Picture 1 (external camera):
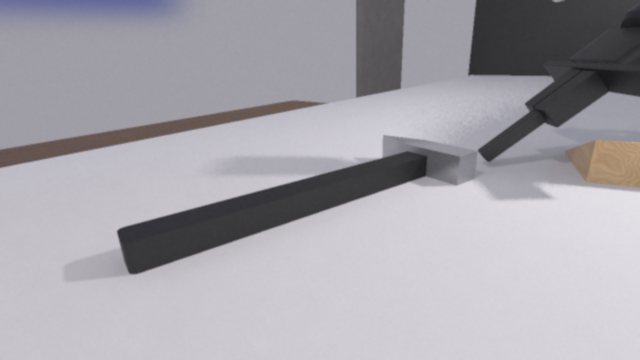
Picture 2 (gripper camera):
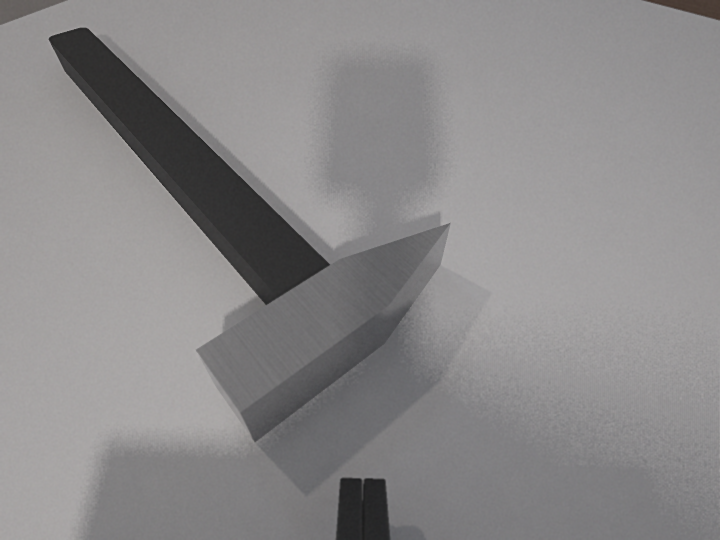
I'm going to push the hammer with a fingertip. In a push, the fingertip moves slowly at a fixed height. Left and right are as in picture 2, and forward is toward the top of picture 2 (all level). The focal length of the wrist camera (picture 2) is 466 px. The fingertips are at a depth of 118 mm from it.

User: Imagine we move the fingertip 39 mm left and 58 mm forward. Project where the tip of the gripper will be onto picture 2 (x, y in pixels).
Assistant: (244, 304)

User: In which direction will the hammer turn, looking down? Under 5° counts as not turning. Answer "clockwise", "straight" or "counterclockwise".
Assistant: clockwise
